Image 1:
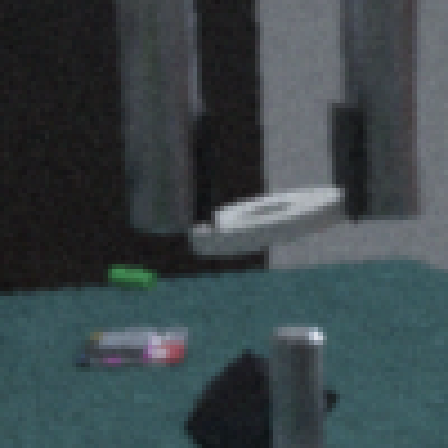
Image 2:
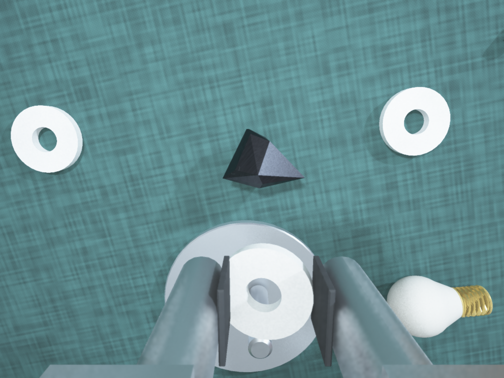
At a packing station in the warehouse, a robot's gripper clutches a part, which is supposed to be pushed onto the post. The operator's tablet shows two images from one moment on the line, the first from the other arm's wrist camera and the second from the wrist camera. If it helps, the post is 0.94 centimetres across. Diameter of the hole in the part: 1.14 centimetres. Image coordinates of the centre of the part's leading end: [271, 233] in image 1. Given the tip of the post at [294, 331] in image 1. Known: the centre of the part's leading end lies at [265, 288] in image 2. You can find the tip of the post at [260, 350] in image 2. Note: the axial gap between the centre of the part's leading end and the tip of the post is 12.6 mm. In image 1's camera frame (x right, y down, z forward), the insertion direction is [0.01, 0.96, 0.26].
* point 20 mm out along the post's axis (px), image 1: [290, 218]
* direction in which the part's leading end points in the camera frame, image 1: [0.21, 0.93, 0.30]
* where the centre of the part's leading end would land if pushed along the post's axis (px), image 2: [264, 270]
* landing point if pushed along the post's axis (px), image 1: [273, 297]
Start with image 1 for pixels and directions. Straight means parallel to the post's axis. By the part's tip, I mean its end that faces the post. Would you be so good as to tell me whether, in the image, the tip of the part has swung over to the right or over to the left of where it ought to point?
It has swung 11° over to the right.
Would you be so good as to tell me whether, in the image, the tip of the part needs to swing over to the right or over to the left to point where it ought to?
It needs to swing 11° over to the left.
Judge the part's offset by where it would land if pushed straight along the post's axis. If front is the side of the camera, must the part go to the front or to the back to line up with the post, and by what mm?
To the front, 32.0 mm.
